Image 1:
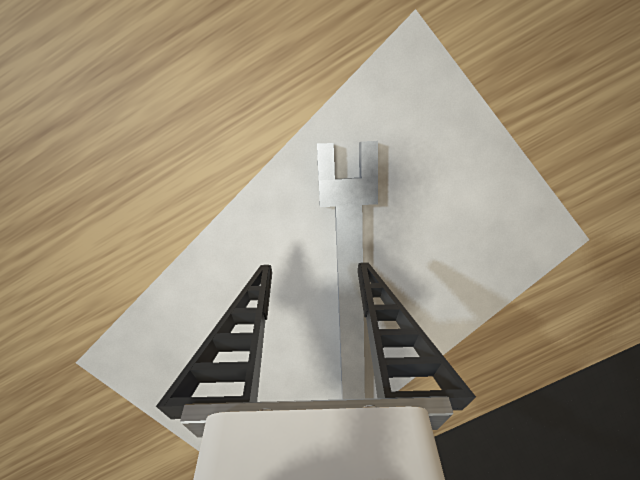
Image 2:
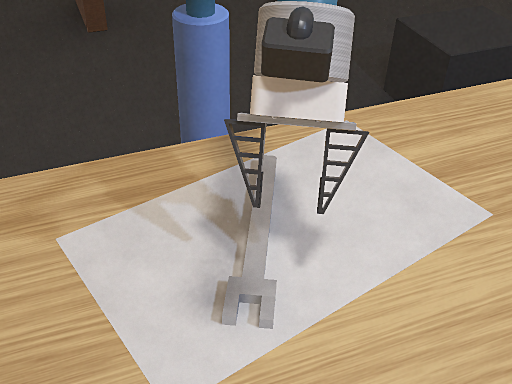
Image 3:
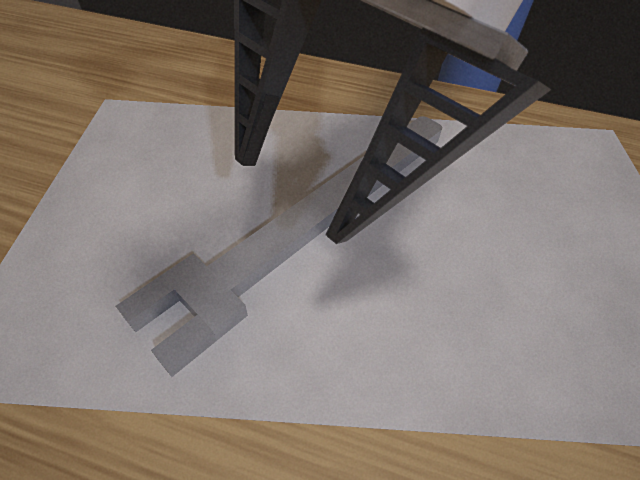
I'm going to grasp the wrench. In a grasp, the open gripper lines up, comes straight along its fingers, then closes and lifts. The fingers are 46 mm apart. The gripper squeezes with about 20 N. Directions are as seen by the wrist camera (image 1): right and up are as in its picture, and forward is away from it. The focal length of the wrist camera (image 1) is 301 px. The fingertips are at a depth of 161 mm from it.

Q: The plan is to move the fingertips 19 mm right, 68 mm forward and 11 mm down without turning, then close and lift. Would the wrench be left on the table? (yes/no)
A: no

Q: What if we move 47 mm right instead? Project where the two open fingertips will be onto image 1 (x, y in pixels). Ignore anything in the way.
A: [359, 268] and [444, 266]

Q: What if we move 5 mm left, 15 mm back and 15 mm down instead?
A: [257, 303] and [351, 301]

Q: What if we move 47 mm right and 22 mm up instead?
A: [359, 227] and [444, 226]

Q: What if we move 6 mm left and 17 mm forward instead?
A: [266, 265] and [344, 264]

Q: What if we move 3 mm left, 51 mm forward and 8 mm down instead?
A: [279, 272] and [345, 271]

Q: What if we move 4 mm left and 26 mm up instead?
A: [265, 220] and [351, 219]

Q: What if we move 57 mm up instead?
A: [271, 162] and [357, 161]
